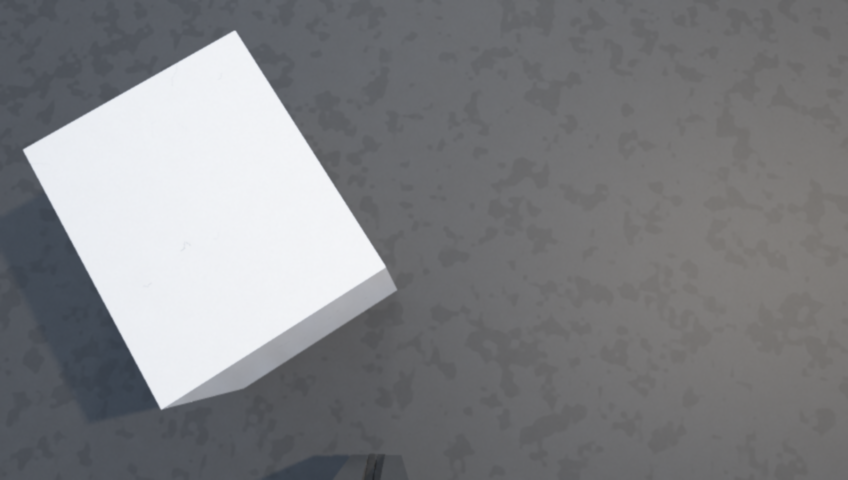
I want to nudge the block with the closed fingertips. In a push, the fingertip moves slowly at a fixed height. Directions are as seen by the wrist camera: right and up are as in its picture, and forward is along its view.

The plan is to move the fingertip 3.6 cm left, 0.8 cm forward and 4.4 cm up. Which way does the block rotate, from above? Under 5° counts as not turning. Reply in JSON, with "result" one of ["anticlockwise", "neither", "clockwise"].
{"result": "clockwise"}
